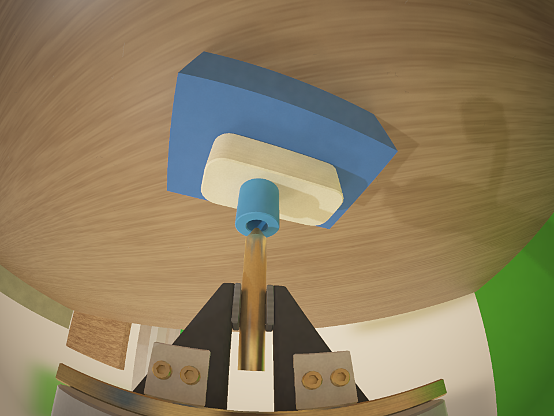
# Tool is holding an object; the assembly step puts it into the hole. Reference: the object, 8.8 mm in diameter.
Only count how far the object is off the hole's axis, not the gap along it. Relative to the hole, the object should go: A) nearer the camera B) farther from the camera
A
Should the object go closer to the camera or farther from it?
Closer
